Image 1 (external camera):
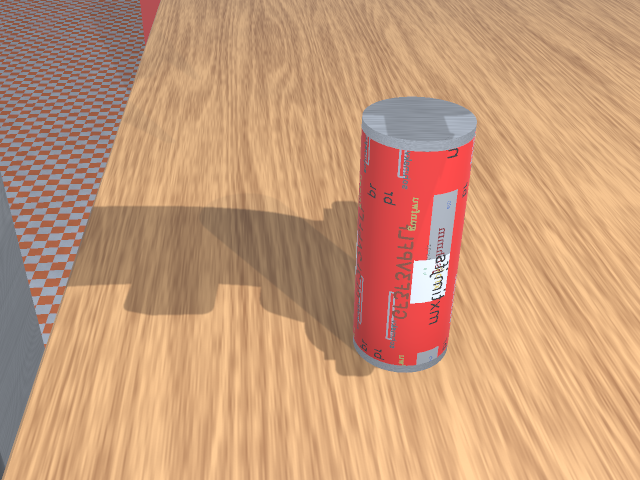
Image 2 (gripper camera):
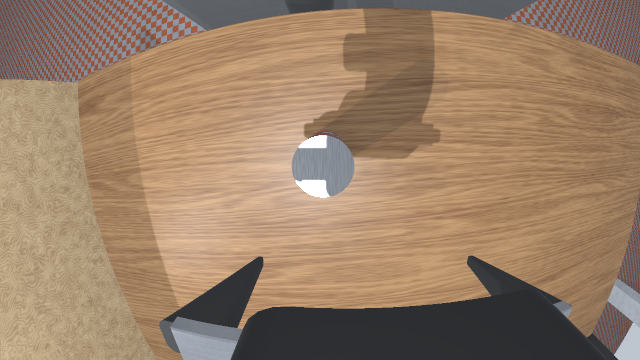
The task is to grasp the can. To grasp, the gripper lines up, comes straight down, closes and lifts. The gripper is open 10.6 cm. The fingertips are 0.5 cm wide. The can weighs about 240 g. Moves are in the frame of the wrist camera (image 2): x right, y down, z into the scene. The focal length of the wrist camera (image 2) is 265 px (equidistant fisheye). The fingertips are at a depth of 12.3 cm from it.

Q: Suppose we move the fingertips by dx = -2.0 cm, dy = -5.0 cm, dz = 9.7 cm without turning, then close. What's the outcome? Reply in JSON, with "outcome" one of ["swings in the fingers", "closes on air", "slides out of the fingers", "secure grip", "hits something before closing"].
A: {"outcome": "closes on air"}

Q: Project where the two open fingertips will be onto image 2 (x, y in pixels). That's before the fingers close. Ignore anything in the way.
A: (263, 168) and (388, 170)

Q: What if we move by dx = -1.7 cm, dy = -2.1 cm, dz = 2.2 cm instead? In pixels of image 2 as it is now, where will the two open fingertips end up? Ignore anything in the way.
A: (241, 213) and (425, 217)

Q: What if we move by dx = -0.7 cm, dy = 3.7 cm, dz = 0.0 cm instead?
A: (254, 323) and (447, 321)
